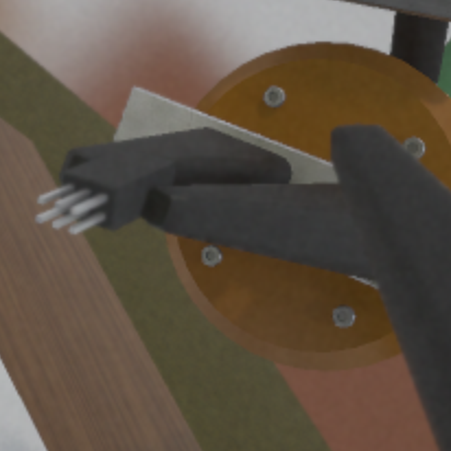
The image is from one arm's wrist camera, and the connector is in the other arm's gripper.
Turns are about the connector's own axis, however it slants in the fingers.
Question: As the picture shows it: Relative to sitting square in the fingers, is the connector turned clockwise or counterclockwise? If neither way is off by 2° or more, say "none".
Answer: Counterclockwise
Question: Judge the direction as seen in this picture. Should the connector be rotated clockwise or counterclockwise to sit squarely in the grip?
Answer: Clockwise
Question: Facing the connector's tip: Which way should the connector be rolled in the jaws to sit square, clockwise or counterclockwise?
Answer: Clockwise
